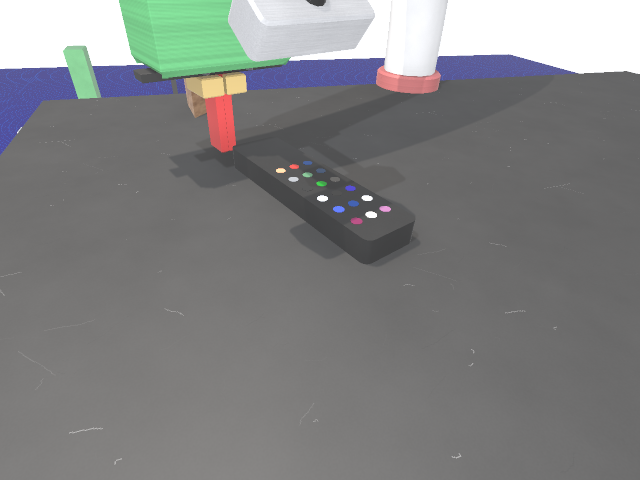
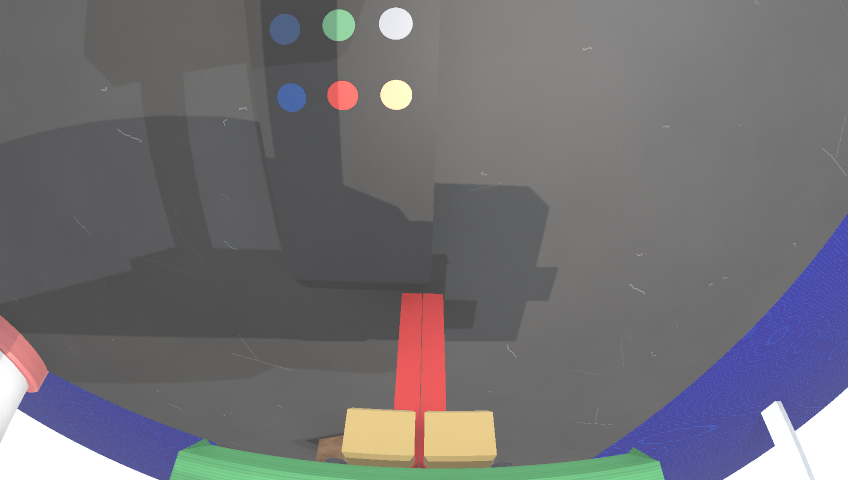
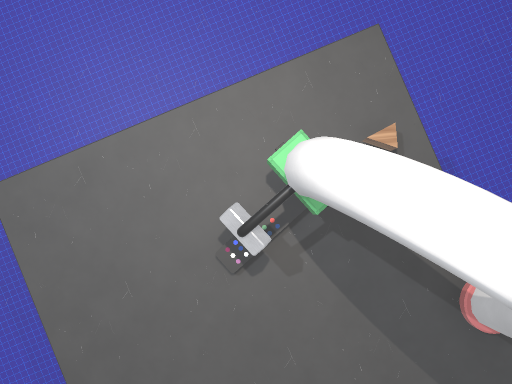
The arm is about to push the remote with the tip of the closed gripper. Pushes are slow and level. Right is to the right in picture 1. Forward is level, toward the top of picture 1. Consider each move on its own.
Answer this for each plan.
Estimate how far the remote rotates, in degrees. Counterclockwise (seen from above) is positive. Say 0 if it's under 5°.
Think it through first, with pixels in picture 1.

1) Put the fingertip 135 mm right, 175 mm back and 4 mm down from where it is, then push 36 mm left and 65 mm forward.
Center of mass: (310, 187)
Path: (429, 307) to (348, 229)
The line of the push goes through the center of mass.
That leaves almost no lever to turn it.
Answer: 0

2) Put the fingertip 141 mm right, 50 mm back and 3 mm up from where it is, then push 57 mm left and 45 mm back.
Center of mass: (310, 187)
Path: (400, 177) to (323, 205)
Looking along the push, its line passes 29 mm left of the center of mass.
Pushing on the left turns it clockwise.
Answer: -25

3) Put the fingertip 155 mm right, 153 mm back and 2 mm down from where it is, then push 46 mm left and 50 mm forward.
Center of mass: (310, 187)
Path: (457, 274) to (363, 220)
Looking along the push, its line passes 1 mm left of the center of mass.
That leaves almost no lever to turn it.
Answer: 0
